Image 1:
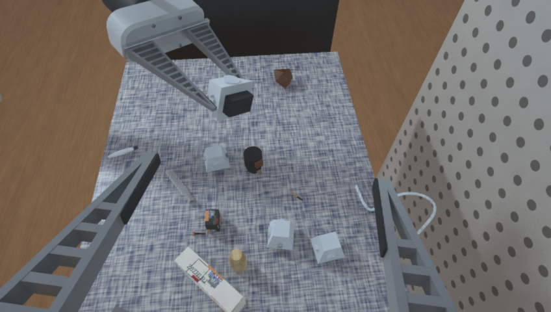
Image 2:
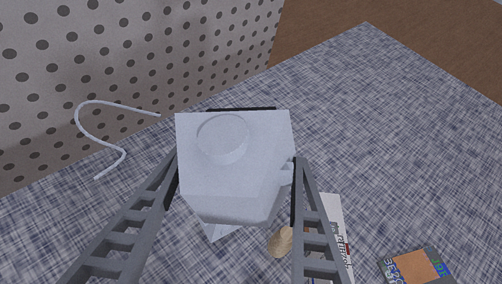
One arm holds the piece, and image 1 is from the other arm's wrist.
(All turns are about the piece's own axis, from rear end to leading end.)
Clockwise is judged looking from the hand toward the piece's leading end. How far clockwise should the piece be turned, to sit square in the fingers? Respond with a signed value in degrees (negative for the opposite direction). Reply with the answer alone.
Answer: 13
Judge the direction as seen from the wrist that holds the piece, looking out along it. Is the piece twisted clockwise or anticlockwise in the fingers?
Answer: anticlockwise
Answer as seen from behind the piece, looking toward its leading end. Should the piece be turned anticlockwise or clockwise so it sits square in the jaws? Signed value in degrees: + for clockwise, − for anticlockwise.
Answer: 13
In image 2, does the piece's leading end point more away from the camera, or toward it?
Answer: away
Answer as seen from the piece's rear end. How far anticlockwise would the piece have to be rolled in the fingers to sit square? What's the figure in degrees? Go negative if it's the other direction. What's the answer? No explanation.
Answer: -13
